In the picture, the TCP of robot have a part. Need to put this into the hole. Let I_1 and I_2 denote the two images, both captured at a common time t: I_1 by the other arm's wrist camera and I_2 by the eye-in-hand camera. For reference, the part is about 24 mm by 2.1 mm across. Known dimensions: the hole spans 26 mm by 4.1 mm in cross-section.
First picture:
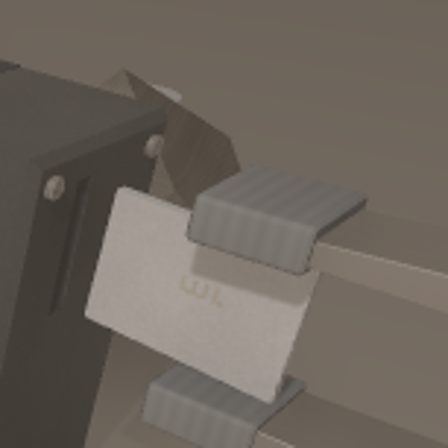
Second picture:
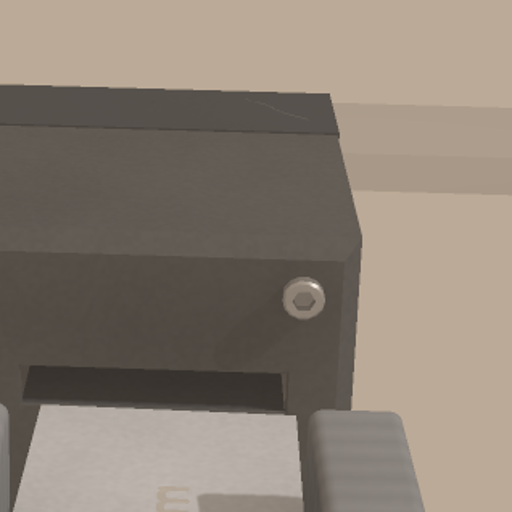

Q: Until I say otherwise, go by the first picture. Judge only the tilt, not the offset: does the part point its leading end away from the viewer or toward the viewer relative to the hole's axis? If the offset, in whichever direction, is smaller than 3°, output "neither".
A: neither

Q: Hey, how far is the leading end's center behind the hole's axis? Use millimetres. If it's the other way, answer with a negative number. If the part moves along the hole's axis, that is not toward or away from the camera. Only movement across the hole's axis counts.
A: -1

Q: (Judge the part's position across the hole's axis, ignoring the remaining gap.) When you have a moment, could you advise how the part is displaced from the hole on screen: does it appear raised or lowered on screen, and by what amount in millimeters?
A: Raised, 1 mm
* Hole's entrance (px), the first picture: (69, 248)
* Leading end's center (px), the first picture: (102, 252)
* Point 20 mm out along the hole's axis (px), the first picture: (183, 292)
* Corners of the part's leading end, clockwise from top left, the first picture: (116, 188), (123, 185), (90, 312), (83, 315)
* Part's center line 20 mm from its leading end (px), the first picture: (219, 301)
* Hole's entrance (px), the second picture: (153, 389)
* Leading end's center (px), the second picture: (168, 419)
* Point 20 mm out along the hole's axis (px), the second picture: (145, 504)
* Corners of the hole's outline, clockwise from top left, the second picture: (20, 366), (286, 374), (284, 411), (21, 403)
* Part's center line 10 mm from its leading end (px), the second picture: (163, 473)
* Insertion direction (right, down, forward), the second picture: [0.03, -0.30, 0.95]
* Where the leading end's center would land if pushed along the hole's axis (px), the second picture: (169, 388)
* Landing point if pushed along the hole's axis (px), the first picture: (71, 240)

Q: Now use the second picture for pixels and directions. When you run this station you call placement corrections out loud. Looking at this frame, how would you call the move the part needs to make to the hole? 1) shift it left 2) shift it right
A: 1

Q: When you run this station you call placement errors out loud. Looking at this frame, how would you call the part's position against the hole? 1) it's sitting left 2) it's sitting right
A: 2
